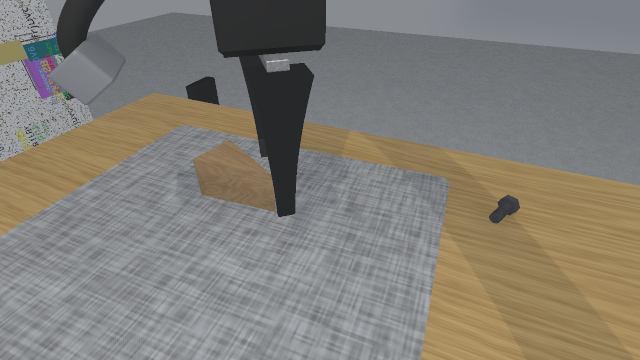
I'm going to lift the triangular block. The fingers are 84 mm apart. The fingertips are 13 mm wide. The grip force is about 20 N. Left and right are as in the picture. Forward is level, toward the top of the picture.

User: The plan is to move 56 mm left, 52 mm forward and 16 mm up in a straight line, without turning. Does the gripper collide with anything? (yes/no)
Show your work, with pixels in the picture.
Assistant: Path of the gripper's tip: (276, 181) to (220, 135)
Height above the table: 42 mm to 58 mm
Nothing is in the way.
Answer: no
